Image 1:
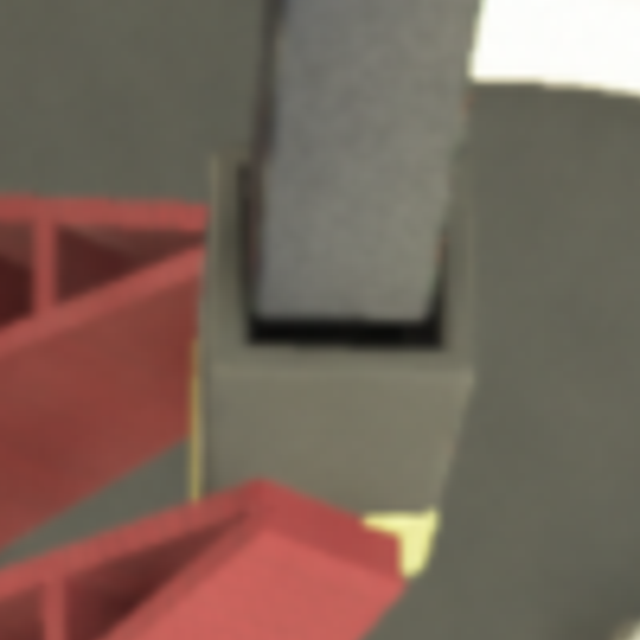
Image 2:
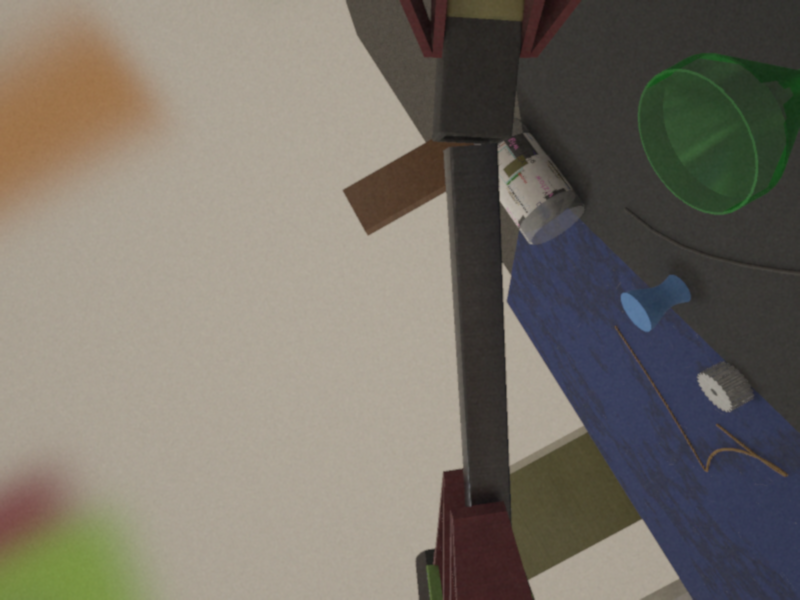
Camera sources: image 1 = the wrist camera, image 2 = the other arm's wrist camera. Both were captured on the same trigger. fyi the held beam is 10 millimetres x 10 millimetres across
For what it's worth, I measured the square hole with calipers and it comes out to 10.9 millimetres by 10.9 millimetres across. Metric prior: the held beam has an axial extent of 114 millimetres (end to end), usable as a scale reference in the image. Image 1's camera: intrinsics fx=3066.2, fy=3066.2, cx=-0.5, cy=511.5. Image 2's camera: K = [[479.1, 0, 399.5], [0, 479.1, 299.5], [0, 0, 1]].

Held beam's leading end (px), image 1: (338, 242)
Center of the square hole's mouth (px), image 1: (342, 256)
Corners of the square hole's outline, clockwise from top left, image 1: (245, 169), (437, 171), (442, 344), (246, 342)
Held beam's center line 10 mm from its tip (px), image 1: (352, 134)
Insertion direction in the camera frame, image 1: [0.02, 0.38, 0.93]
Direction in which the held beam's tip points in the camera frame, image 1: [0.02, 0.50, 0.87]
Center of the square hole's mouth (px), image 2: (469, 139)
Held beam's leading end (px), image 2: (469, 147)
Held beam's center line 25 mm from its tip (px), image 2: (475, 263)
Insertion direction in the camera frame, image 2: [0.05, -0.97, -0.22]
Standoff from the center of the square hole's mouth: 1.5 mm
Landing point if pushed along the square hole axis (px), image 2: (470, 139)
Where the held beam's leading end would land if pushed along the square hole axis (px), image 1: (336, 254)

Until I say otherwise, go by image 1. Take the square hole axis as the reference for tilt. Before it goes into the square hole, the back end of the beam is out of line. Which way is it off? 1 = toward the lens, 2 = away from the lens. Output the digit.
2

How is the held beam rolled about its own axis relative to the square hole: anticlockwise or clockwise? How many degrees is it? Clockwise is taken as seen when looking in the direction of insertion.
0.0 degrees

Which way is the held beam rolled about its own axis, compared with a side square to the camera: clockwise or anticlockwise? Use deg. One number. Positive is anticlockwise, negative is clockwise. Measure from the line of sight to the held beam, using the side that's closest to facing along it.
7.5

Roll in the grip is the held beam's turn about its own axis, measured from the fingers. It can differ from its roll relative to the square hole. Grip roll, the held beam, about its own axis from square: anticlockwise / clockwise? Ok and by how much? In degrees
Clockwise, 0.3 degrees

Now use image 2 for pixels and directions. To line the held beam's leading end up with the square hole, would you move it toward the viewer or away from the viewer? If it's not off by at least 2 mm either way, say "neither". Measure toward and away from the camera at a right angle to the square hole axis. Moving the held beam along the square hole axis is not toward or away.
neither
